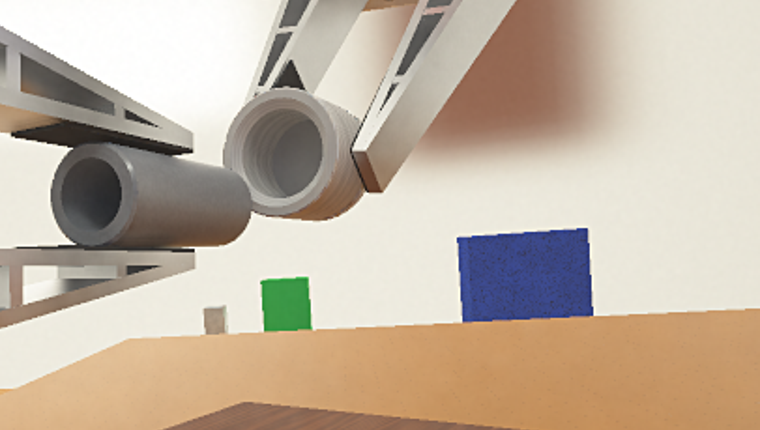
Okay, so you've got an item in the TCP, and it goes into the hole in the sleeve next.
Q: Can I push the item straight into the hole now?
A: No. Swing the item's back end 6° away from the camera, pivoting on its tip. Move the item 14 mm up in the image and 13 mm toward the camera. Then push it straight in.
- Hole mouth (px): (277, 152)
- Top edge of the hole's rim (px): (285, 107)
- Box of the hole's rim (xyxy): [238, 106, 318, 197]
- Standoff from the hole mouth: 1 mm
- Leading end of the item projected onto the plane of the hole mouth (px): (217, 206)
